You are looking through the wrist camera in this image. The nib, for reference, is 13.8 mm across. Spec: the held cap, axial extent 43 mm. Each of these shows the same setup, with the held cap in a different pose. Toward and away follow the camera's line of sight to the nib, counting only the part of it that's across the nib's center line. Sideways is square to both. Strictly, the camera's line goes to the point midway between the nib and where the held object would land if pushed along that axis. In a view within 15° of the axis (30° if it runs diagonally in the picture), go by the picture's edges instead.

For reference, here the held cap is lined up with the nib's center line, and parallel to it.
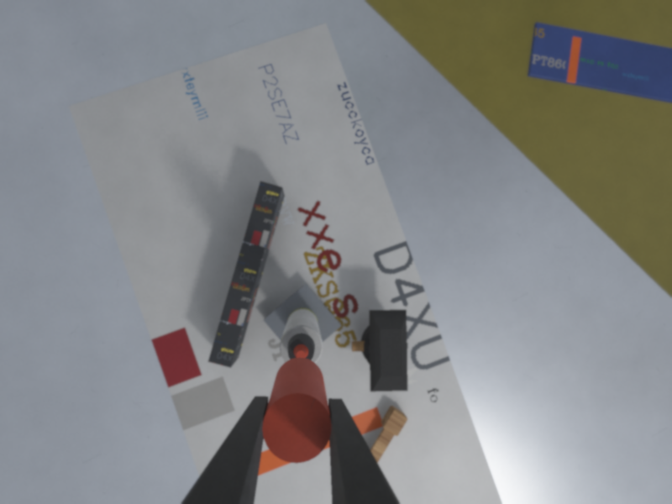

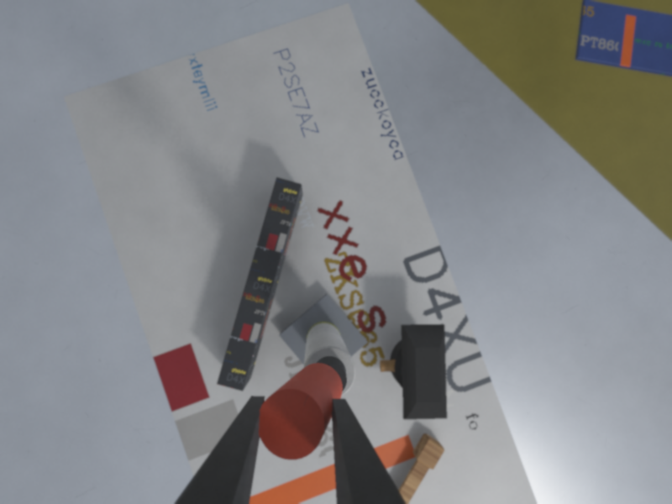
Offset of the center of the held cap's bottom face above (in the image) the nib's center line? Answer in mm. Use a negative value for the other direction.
1.5

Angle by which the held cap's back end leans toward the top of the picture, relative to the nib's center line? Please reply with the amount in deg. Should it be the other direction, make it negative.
3

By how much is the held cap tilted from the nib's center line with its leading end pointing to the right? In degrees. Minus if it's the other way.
10

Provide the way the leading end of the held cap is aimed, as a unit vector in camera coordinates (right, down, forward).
[0.13, 0.11, 0.99]

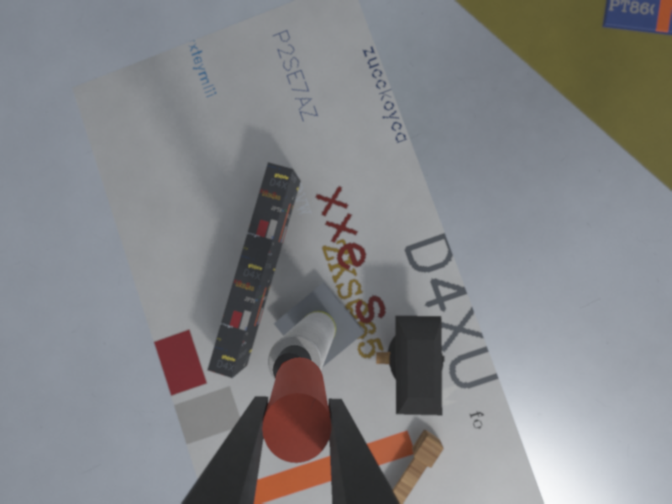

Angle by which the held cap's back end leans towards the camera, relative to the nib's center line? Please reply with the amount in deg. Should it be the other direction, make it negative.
4

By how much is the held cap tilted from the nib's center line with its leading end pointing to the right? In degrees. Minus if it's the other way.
-6

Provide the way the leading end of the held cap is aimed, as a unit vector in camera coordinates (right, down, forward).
[-0.06, 0.04, 1.00]

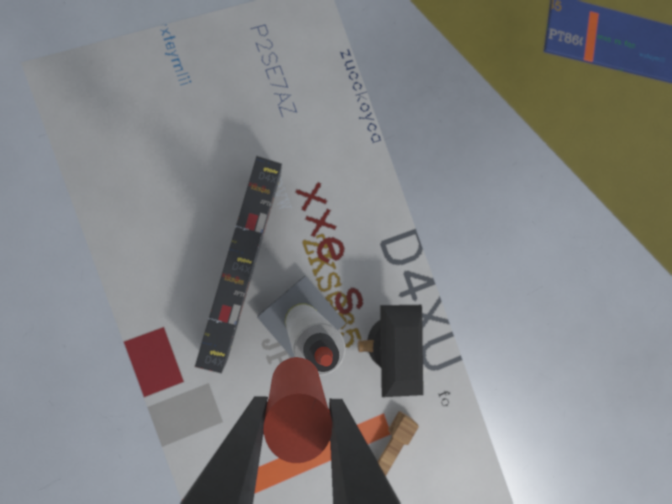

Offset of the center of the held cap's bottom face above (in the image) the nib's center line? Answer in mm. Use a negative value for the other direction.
-5.2

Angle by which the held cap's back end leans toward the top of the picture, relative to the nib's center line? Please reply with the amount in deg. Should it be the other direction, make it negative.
0

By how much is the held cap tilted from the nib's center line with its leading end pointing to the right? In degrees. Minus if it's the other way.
3

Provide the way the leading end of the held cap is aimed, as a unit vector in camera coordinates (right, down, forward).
[-0.09, 0.04, 1.00]

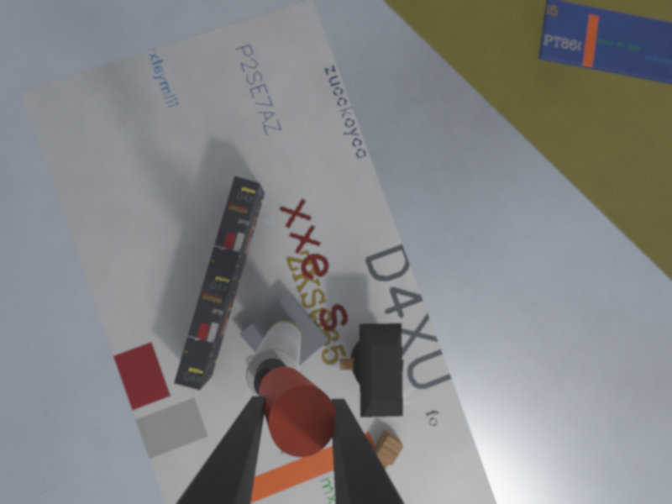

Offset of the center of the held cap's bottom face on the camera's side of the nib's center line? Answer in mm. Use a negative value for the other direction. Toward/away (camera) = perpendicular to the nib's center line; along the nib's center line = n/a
3.5

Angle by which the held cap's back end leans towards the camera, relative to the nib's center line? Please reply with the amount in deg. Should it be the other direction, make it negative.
8

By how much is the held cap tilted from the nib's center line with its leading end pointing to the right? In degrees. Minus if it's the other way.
-7

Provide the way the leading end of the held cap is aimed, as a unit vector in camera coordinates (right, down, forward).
[-0.21, 0.15, 0.96]

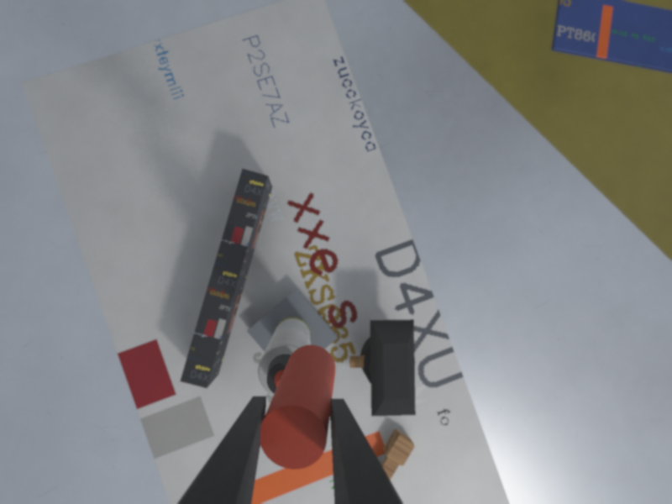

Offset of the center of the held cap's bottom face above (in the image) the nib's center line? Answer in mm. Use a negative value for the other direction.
6.8

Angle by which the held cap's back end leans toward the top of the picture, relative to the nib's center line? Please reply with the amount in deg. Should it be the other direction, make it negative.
-10

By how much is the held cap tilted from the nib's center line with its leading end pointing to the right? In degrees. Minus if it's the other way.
7

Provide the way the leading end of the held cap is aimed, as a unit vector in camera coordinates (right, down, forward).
[0.07, -0.13, 0.99]
